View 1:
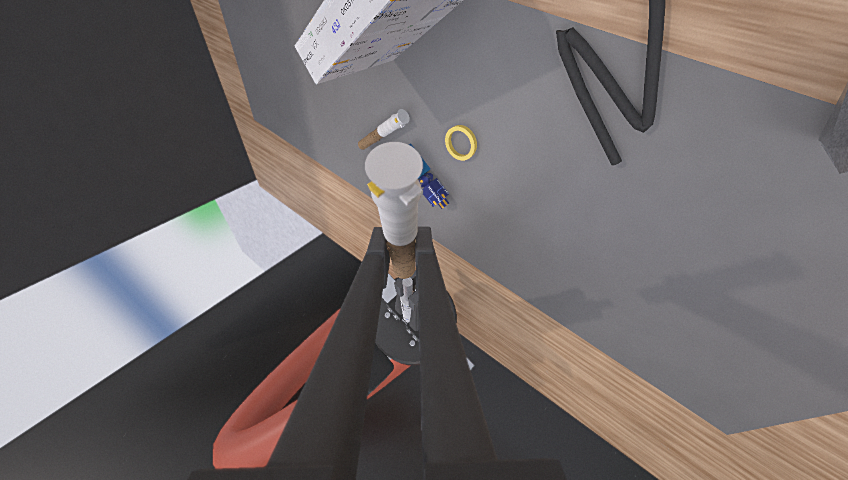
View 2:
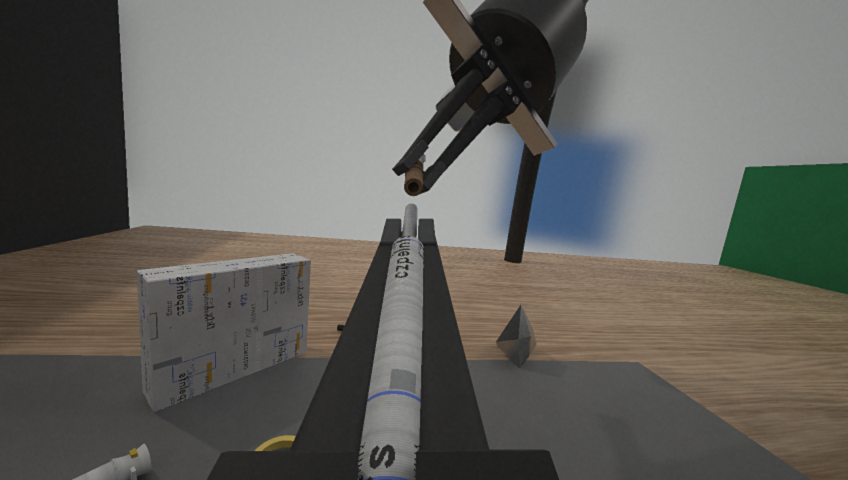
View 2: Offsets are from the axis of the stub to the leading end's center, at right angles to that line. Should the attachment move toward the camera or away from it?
away
